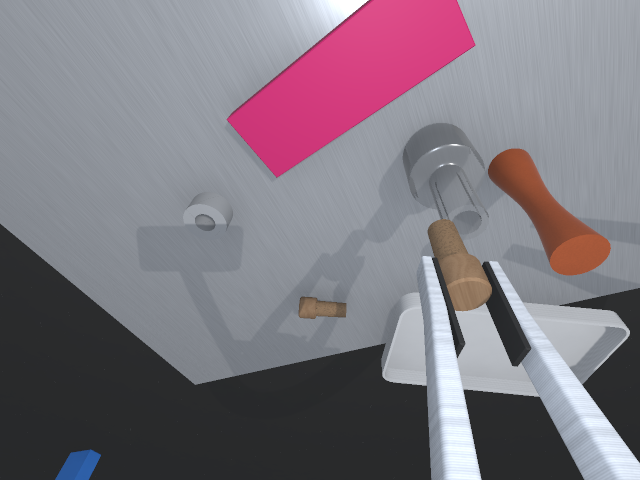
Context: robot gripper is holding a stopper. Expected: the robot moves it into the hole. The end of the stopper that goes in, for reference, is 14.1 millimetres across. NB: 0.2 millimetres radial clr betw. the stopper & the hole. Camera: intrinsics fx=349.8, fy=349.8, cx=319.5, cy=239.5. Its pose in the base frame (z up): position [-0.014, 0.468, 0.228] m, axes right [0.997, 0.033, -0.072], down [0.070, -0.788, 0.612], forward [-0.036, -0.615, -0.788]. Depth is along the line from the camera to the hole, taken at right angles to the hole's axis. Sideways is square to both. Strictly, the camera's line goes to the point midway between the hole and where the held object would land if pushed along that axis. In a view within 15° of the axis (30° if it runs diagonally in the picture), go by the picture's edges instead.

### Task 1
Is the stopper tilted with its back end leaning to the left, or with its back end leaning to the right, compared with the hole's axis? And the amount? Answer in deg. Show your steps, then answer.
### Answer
Tip at (441, 230)
30 mm back along its center line: (457, 273)
If it were straight, that would be at (455, 271)
The difference has a component of 1.4 px to the right
At about 2.48 px/mm, that's 1.4 / 2.48 = 0.6 mm
Its back end leans asin(0.6 / 30) = 1° that way, so its tip points to the left
So: Right, 1 degree

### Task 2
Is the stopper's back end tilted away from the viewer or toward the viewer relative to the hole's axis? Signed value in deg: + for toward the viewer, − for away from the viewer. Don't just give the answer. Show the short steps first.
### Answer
If it were straight, the stopper would be seen about 38° from end-on
It's seen about 40° from end-on
Its back end leans 40 - 38 = 2° away from the viewer, so its tip points toward the viewer
So: -2

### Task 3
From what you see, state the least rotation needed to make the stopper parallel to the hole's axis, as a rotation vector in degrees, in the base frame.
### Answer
[-1, -2, 0]

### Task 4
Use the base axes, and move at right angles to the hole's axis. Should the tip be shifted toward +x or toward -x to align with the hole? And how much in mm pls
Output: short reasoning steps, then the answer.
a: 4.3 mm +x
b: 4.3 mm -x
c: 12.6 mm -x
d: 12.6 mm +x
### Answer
Move to the right ≈ 11.9 mm, along [0.86, 0.51, 0.00]
Move away from the viewer ≈ 4.7 mm, along [0.51, -0.86, 0.00]
x: 11.9 × 0.86 + 4.7 × 0.51 = 12.6 mm
So: d

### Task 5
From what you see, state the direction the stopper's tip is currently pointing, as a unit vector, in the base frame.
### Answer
[-0.03, 0.02, -1.00]

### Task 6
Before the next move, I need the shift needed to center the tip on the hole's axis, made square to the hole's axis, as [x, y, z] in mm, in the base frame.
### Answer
[12.7, 2.1, 0.0]
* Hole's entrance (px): (466, 223)
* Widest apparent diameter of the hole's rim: 32 px
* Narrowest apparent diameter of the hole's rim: 23 px
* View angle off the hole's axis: 39 degrees
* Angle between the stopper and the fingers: 0 degrees
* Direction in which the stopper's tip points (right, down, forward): [0.04, -0.63, 0.77]
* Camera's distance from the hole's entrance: 18.9 cm
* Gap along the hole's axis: 4.6 mm
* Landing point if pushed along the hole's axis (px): (439, 224)
